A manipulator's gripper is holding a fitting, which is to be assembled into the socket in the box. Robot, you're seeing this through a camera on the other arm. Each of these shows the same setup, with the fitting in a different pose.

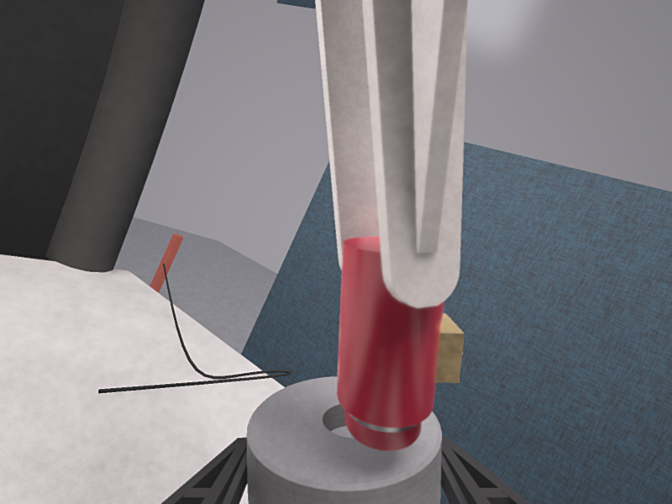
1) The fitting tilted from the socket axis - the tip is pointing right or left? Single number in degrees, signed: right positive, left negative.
-2.7
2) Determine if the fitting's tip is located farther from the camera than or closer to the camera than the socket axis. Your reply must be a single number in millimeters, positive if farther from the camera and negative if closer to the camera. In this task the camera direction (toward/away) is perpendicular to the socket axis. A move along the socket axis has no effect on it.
-15
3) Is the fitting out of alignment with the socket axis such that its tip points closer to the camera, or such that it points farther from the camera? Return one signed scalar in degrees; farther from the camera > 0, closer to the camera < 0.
6.9
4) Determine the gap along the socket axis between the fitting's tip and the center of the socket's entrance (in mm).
8

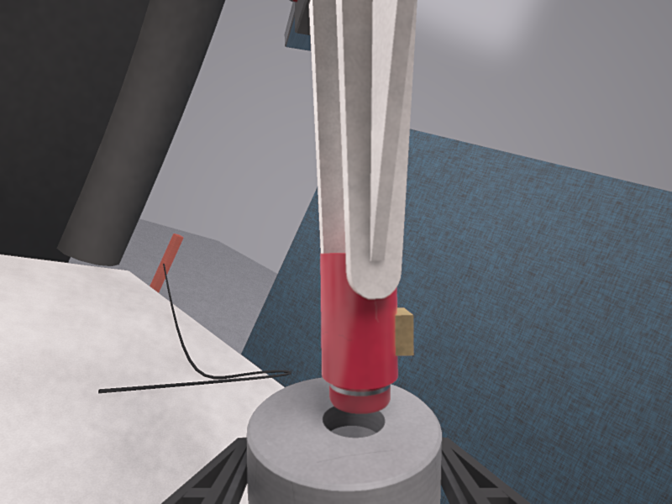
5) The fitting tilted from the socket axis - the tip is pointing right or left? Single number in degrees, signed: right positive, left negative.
1.0
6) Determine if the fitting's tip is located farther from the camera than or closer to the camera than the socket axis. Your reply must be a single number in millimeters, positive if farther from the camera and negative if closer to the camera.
1
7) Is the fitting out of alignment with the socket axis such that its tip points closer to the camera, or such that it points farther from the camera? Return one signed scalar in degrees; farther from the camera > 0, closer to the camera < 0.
-3.0
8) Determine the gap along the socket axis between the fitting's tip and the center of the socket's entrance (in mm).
4

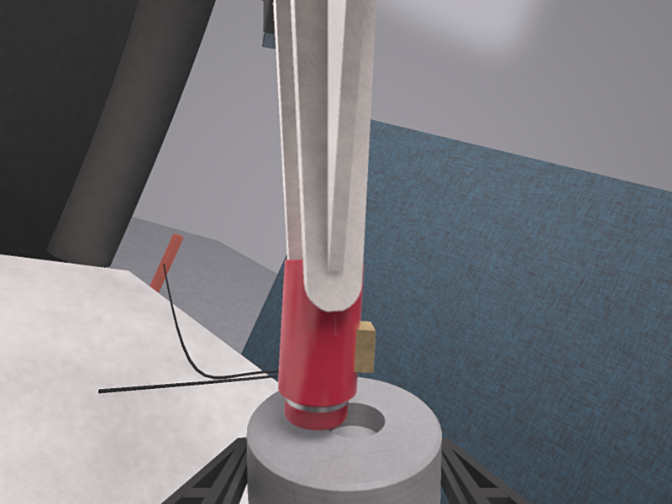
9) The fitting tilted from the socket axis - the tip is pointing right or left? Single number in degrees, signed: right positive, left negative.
-3.1
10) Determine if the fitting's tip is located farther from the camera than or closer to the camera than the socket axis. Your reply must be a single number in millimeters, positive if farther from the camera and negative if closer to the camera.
-3
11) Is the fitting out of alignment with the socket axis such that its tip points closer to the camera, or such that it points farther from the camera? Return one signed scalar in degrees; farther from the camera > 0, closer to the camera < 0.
-3.2
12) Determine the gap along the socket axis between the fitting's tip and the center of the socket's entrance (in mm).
3

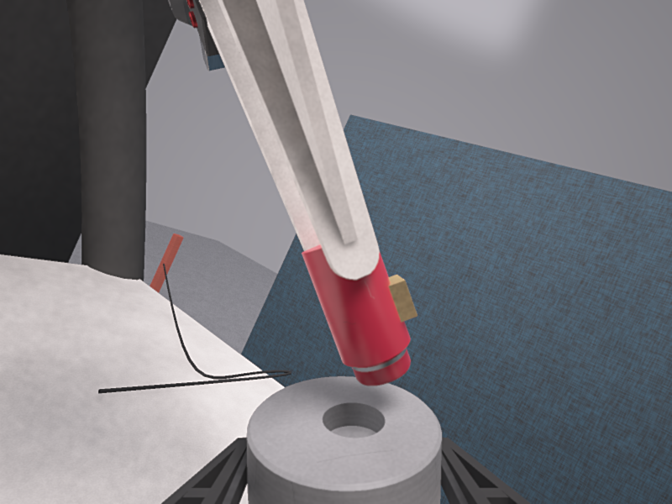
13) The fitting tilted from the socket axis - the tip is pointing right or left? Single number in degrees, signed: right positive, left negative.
19.9
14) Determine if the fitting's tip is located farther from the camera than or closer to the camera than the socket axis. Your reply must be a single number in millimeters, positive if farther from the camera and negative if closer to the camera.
7
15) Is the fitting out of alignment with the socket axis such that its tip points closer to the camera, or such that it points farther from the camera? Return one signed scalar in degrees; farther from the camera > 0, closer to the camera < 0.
3.8
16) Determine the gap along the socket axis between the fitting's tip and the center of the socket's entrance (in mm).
10

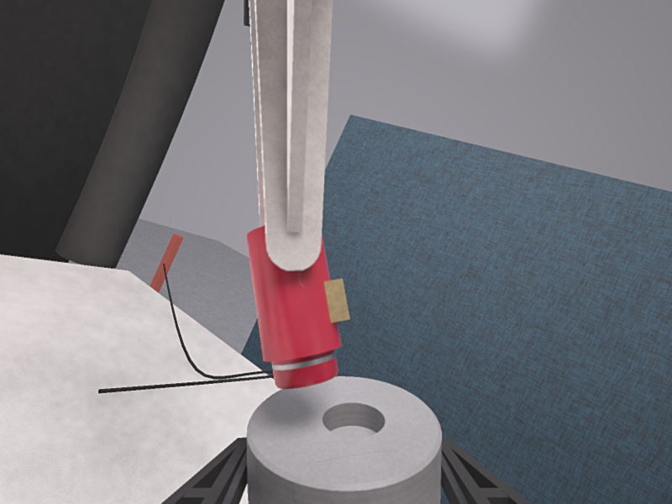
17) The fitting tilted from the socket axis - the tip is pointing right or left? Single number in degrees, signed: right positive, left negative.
10.0
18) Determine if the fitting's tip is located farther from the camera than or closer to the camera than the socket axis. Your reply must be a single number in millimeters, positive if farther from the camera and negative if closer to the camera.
-3
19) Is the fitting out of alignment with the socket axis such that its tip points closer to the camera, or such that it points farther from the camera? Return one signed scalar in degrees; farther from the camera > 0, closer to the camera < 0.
-12.9
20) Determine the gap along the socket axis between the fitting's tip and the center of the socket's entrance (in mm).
11

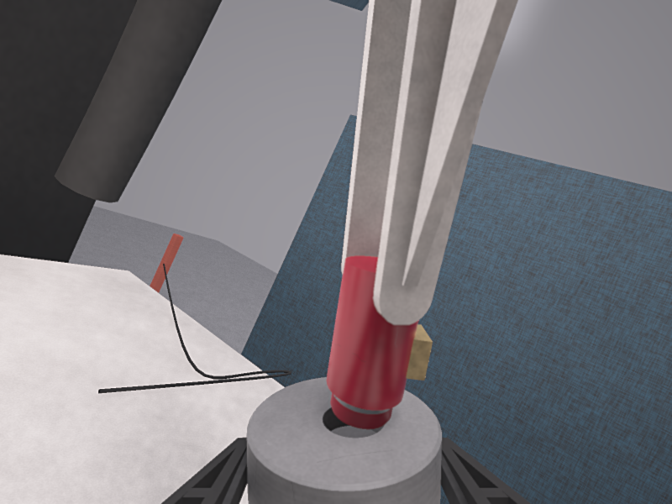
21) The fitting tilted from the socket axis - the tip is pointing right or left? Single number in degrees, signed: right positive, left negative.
-8.7
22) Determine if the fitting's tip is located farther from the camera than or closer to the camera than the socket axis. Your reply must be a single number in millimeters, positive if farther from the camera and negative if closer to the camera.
0
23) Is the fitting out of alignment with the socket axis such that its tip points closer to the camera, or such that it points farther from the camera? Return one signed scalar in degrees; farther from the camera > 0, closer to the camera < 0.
6.3
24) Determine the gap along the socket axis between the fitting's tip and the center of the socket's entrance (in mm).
3

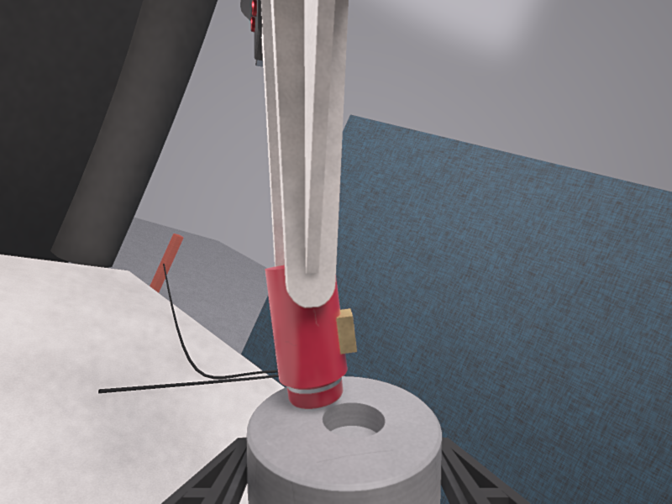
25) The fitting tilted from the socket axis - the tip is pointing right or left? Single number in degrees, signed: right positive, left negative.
7.0
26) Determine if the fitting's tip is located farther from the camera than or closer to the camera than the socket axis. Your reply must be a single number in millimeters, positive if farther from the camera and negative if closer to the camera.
9
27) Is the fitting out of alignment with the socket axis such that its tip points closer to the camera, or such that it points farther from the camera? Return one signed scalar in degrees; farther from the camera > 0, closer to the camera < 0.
-1.6
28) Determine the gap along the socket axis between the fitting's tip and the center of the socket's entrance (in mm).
1

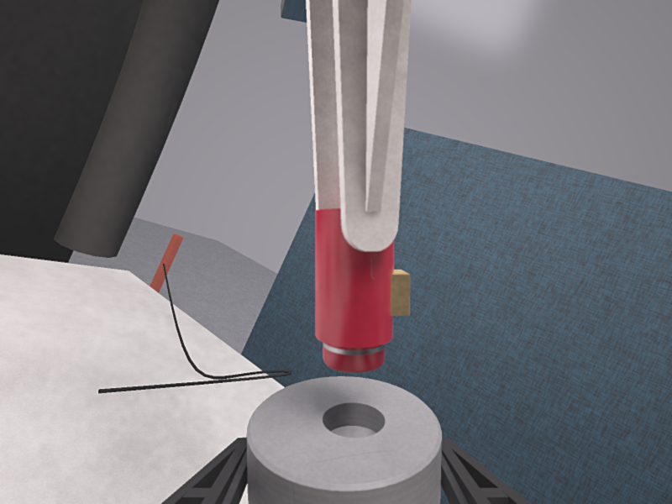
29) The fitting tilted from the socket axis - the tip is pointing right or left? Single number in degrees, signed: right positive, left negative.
0.0
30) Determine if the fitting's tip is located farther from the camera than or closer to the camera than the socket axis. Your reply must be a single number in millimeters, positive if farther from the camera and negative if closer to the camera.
0
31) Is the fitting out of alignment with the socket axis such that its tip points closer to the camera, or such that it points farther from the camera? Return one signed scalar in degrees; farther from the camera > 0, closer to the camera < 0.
0.0
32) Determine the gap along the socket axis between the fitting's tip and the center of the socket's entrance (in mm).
15
